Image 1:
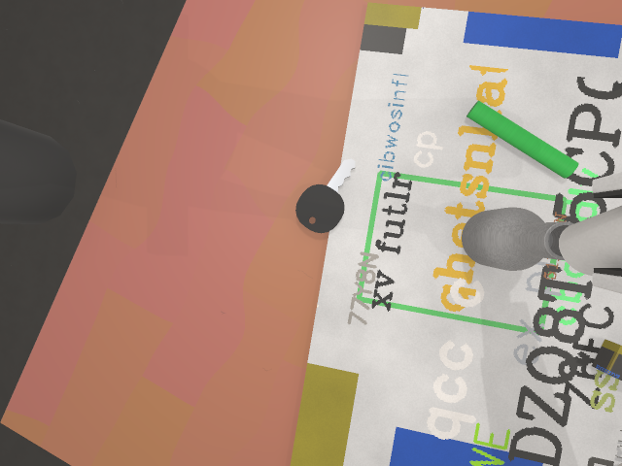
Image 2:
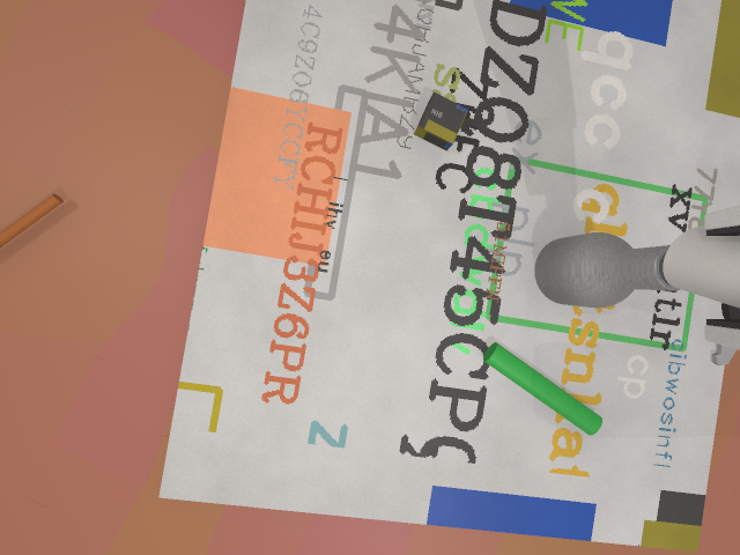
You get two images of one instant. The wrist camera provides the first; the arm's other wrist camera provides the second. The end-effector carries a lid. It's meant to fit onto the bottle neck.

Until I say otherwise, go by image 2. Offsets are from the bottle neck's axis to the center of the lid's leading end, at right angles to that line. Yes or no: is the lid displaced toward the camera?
Yes

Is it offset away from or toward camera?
Toward

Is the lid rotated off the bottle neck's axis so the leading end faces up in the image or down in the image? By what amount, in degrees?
Up, 17°

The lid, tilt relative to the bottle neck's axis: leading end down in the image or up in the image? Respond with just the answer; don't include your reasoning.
Up

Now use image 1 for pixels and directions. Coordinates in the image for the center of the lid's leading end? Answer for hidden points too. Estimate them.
[588, 248]

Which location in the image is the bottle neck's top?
[565, 241]

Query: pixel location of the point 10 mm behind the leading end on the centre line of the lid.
[614, 241]

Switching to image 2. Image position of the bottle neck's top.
[676, 267]

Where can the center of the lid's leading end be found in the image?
[692, 258]

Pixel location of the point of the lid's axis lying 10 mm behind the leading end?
[731, 266]

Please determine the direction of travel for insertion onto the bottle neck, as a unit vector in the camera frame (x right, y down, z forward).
[-0.09, 0.00, 1.00]

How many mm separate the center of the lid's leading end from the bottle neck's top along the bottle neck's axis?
7 mm

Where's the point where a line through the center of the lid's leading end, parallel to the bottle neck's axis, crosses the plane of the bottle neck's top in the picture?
[669, 259]

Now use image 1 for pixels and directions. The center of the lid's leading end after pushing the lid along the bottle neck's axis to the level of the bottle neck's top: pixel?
[571, 247]

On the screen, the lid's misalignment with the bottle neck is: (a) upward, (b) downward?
(b) downward

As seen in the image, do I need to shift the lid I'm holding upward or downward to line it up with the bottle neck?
upward
